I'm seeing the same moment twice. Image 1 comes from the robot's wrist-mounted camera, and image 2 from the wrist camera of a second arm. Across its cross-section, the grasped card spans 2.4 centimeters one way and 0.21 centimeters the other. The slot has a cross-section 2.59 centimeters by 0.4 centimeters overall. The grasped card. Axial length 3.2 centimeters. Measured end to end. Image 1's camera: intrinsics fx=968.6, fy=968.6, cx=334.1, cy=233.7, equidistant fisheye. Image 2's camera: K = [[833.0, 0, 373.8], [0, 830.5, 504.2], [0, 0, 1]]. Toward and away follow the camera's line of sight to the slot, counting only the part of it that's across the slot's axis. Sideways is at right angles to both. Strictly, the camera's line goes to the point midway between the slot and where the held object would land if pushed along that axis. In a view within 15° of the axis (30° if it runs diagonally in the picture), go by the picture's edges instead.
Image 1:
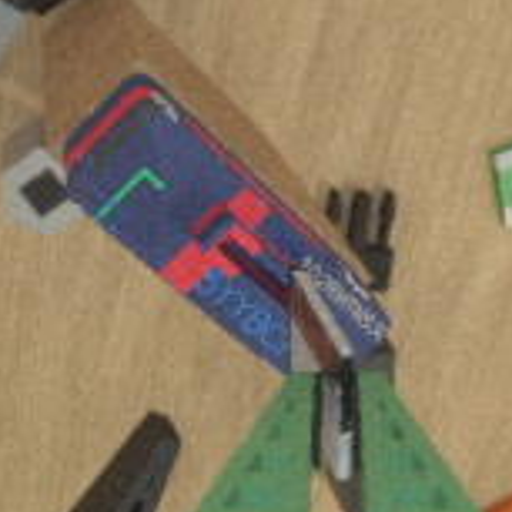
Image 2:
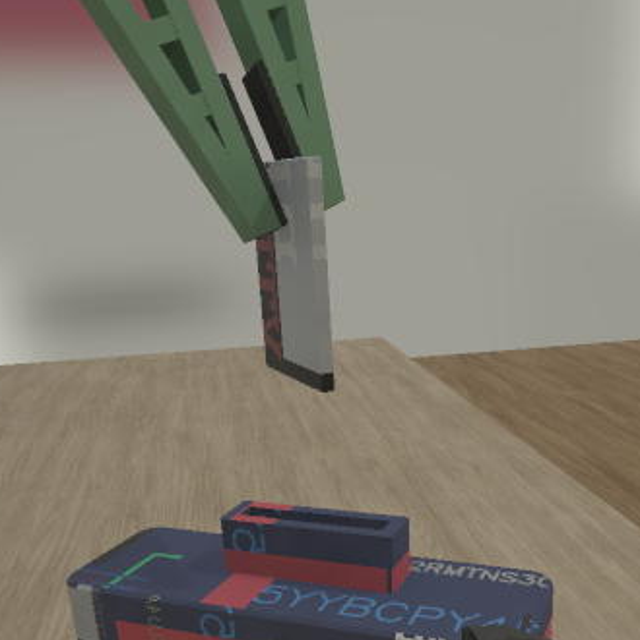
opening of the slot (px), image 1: (264, 278)
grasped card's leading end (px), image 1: (293, 322)
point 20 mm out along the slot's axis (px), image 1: (289, 325)
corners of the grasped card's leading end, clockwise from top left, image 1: (288, 264), (299, 263), (298, 377), (287, 378)
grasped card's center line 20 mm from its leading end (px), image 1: (323, 379)
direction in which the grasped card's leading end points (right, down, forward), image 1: [-0.29, -0.40, 0.87]
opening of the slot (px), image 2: (313, 517)
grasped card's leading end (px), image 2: (298, 378)
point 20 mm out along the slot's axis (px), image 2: (305, 400)
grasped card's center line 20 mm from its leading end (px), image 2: (288, 246)
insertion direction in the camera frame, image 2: [0.04, 0.93, 0.36]
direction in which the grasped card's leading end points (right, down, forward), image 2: [0.04, 0.93, 0.36]
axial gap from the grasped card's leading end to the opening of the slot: 23.2 mm
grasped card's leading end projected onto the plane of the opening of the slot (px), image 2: (308, 513)
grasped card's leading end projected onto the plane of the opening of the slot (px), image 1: (264, 269)
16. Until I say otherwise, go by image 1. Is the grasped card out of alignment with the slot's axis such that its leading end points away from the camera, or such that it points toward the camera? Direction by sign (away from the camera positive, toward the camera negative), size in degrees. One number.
0
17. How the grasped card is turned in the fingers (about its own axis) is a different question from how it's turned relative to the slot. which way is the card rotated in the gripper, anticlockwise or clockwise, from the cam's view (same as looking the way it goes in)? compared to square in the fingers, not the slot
clockwise
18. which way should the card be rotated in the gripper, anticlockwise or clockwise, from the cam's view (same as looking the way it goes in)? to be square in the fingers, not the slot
anticlockwise
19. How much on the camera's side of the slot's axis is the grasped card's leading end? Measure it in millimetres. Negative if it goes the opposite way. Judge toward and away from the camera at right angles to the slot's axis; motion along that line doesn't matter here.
2.1
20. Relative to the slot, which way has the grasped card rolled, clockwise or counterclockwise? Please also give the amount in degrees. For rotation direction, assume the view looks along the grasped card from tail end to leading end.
43° clockwise
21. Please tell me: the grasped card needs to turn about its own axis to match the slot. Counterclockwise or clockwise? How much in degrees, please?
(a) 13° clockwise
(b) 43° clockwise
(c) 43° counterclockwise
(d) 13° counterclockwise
c
